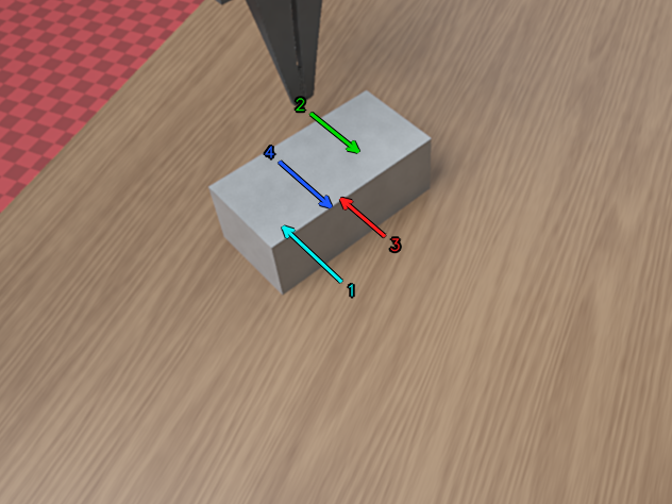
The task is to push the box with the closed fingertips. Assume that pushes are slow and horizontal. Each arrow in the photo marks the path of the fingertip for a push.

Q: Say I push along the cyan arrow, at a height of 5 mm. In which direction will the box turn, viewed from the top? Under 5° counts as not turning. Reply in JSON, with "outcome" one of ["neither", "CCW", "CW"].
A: {"outcome": "CW"}
